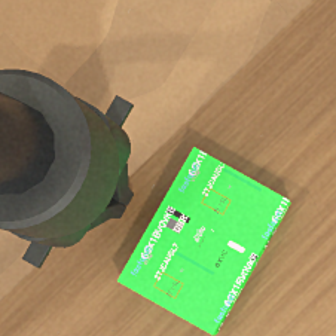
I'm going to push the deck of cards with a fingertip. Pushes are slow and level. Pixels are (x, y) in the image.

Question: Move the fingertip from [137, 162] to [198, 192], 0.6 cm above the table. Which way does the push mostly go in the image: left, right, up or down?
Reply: right

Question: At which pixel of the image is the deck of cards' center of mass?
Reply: [205, 241]

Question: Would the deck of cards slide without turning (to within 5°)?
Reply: No.
